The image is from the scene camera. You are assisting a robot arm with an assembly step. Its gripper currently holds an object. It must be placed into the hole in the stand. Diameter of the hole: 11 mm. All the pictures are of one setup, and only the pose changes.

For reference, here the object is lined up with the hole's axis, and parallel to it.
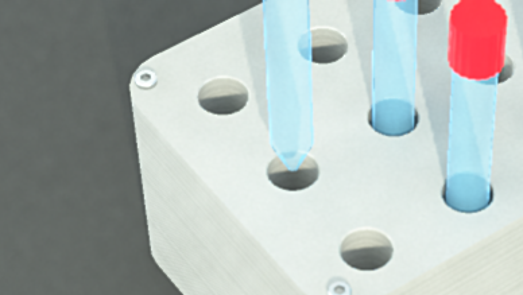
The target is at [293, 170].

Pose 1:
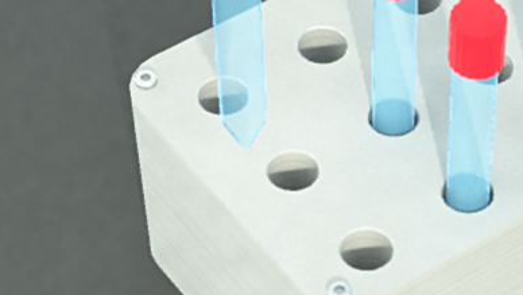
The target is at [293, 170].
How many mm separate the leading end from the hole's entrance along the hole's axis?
20 mm

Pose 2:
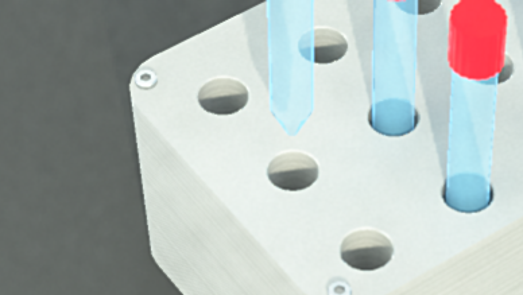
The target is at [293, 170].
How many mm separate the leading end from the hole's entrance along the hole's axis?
7 mm
